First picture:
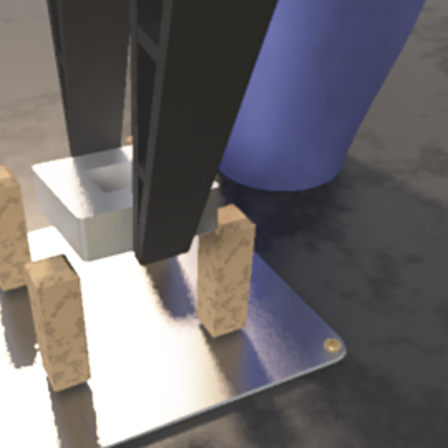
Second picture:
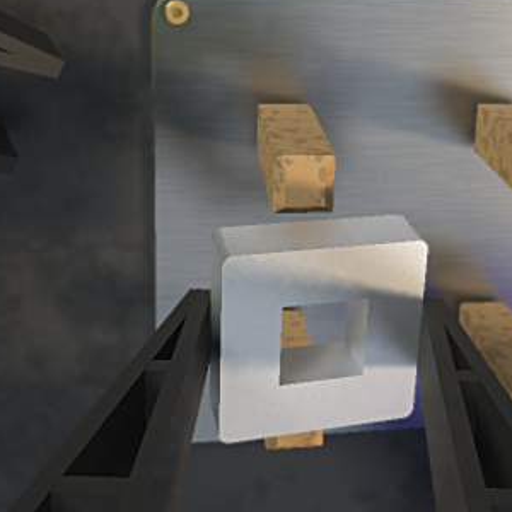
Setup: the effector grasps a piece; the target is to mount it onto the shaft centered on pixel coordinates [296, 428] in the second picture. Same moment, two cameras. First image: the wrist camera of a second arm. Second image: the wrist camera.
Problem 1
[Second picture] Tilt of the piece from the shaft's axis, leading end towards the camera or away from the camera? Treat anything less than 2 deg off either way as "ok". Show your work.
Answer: If it were straight, the piece would be seen about 29° from end-on
It's seen about 33° from end-on
Its tail end leans 33 - 29 = 4° away from the camera, so its leading end points towards the camera
Final answer: Towards

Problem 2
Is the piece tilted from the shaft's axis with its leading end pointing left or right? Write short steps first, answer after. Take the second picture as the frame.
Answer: Leading end at x=307, y=309
10 mm back along its center line: x=321, y=337
If it were straight, that would be at x=314, y=335
The difference has a component of 6.3 px right
At about 5.68 px/mm, that's 6.3 / 5.68 = 1.1 mm
Its tail end leans asin(1.1 / 10) = 6° that way, so its leading end points left
Final answer: Left

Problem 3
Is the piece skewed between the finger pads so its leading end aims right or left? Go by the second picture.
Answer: Left

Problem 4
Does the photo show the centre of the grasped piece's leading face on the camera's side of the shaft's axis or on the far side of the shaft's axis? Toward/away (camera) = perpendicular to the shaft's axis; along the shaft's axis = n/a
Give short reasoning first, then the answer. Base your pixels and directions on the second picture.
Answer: The second picture: leading end at x=307, y=309, shaft at x=296, y=428
The first picture: leading end at x=124, y=218, shaft at x=227, y=214
Let g be the gap along the axis, d the offset away from the second picture's camera, and s the offset to the right in the second picture
s ≈ 7.3 mm
In the second picture it looks -20.2 mm out along the axis: 0.58 g + 0.82 d - 0.03 s = -20.2
In the first picture it looks -2.1 mm out along the axis: 0.84 g + 0.38 d + 0.38 s = -2.1
Solving: g = 7.7 mm, d = -29.8 mm
Final answer: Camera's side

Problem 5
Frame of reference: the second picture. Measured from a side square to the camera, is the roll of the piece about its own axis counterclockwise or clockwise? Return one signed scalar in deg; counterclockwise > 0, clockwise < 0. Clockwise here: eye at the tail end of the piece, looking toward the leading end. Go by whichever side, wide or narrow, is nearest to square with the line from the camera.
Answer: -26

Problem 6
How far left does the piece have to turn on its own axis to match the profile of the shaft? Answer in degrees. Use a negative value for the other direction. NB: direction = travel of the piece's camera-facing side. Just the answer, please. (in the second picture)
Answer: 0
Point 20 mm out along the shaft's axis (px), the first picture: x=231, y=148
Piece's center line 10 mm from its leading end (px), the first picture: x=122, y=181
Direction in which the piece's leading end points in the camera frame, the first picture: [0.04, 0.81, 0.59]
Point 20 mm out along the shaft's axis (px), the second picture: x=309, y=493
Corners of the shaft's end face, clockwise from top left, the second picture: x=278, y=413, x=315, y=410, x=314, y=443, x=277, y=446
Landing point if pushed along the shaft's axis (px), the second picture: x=301, y=290
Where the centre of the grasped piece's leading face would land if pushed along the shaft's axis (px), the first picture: x=126, y=243
